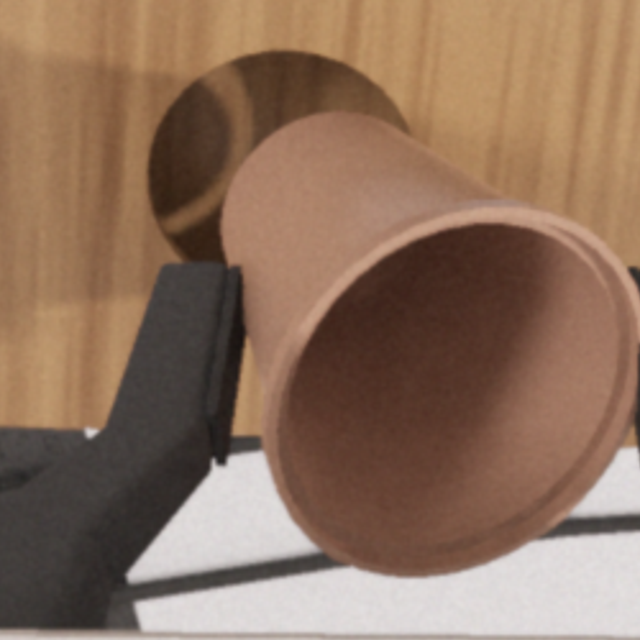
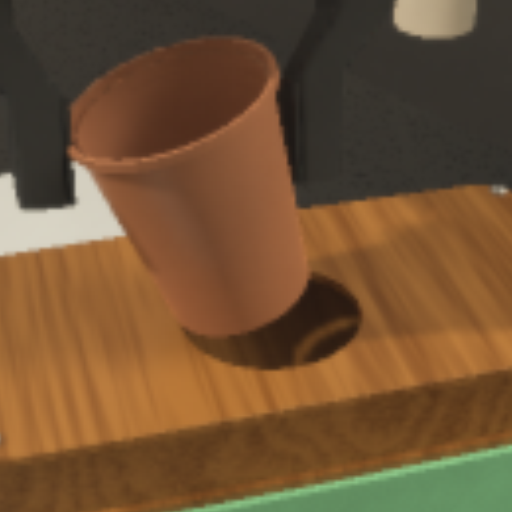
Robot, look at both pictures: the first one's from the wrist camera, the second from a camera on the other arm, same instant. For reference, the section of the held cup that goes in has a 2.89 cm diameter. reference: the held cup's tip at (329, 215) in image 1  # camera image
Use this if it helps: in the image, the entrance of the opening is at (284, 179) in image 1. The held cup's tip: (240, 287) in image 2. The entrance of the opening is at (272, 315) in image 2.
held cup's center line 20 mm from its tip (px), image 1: (379, 282)
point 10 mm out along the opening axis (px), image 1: (283, 209)
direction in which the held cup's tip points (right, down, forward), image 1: [-0.36, -0.28, 0.89]
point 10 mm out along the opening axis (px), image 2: (271, 274)
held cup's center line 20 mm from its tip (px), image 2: (210, 209)
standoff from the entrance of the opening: 7 mm
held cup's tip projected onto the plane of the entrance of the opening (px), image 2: (241, 315)
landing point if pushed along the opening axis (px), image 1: (327, 193)
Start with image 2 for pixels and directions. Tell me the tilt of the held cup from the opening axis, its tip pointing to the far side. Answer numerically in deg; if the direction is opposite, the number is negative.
5.1
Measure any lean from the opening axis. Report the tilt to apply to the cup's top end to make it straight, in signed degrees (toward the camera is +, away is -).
-5.1°
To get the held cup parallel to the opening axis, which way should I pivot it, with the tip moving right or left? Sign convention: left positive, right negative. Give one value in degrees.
14.9
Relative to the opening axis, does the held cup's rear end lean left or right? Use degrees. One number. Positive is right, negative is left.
-14.9
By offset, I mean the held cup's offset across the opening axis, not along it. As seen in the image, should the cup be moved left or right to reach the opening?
Right
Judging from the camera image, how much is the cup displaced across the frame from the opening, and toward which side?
6 mm toward the left
